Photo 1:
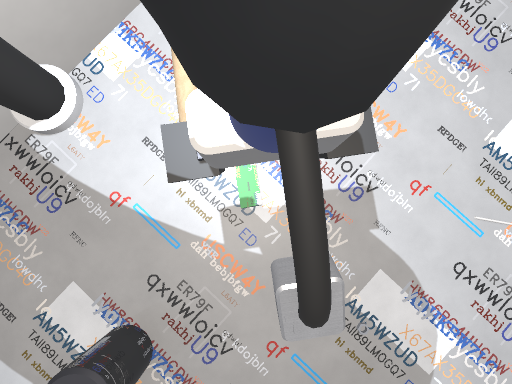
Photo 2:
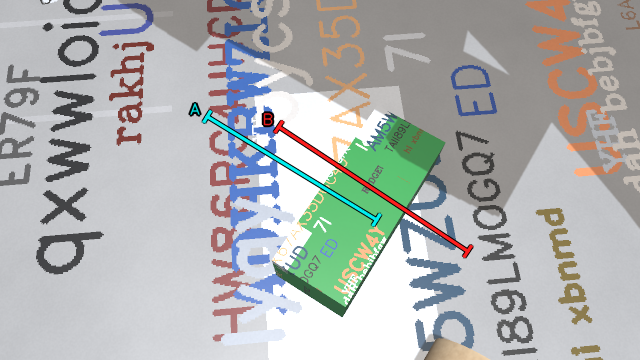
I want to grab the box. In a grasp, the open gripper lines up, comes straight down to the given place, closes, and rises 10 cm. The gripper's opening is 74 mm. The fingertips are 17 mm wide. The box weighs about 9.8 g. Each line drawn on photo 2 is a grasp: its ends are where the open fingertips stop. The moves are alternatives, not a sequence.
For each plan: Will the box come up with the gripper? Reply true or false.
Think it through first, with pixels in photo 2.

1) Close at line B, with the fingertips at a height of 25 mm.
Open fingertips: [278, 126] and [467, 251]
Way in: clear.
Between the pads: nothing. They close 4 mm short of it.
Answer: false

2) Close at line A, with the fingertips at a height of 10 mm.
Open fingertips: [207, 116] and [376, 219]
Way in: a finger hits the box at [393, 188].
Answer: false
